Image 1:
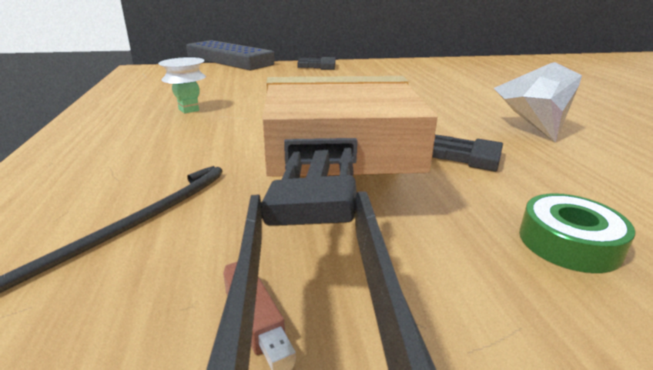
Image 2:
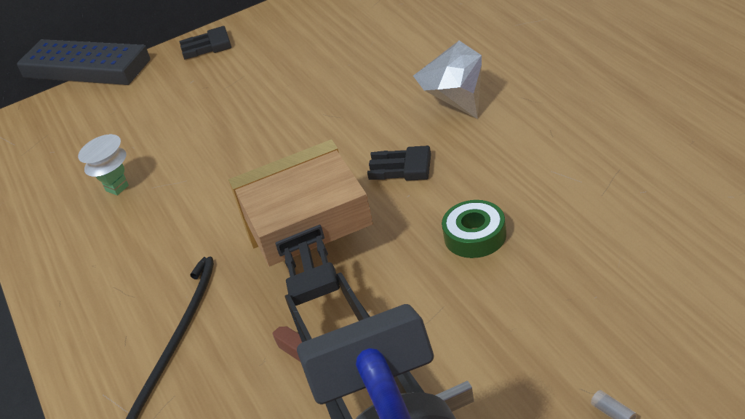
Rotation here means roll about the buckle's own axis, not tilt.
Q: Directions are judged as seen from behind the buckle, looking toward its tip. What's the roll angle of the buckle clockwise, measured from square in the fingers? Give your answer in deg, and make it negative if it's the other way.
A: -8.0
